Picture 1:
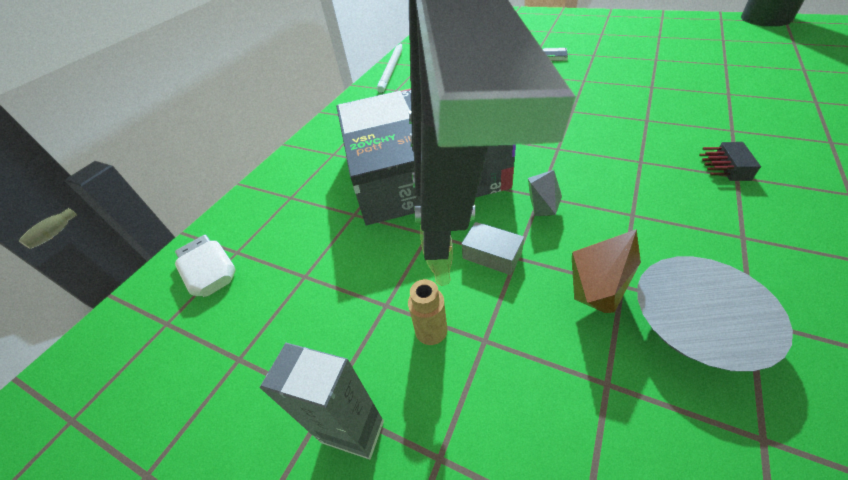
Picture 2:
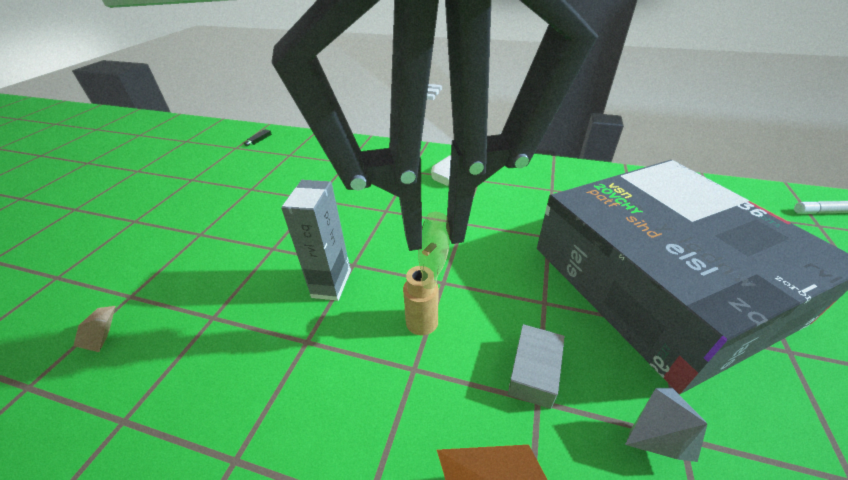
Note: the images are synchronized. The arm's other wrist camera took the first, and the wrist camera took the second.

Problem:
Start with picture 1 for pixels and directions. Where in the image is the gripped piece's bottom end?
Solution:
(443, 280)
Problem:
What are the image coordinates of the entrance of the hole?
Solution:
(424, 291)
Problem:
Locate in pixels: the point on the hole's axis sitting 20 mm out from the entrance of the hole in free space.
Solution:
(418, 262)
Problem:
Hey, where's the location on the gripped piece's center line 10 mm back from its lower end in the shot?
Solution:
(440, 264)
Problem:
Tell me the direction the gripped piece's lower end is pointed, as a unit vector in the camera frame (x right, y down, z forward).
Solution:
[0.15, 0.75, 0.65]
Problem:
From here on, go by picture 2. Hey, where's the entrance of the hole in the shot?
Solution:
(420, 275)
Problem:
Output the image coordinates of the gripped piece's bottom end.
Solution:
(428, 284)
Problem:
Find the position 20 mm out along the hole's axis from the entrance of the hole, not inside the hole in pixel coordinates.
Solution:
(418, 242)
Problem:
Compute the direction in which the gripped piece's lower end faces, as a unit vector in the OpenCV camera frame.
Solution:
[-0.08, 0.79, 0.61]
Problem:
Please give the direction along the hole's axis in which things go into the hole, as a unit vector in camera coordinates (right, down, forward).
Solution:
[0.02, 0.75, 0.66]
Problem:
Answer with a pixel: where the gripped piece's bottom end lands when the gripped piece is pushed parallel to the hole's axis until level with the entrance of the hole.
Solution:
(428, 289)
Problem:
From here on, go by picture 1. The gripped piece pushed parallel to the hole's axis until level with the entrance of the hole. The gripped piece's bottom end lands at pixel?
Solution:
(443, 285)
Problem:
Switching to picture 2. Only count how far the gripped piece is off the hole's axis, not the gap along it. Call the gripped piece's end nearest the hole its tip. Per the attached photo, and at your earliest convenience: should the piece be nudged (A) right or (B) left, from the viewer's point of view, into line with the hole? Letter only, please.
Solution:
B
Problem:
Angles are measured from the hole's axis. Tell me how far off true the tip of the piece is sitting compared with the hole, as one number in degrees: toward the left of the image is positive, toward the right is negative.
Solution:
6°
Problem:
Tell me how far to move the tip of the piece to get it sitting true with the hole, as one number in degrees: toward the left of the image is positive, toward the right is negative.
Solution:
-6°
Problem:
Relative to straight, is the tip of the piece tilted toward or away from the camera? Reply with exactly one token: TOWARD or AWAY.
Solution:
TOWARD
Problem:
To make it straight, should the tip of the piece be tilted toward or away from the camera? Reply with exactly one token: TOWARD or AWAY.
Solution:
AWAY
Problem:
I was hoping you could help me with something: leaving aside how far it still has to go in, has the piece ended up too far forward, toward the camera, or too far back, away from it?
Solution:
forward
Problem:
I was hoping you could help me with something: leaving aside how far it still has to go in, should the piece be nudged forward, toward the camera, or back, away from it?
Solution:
back
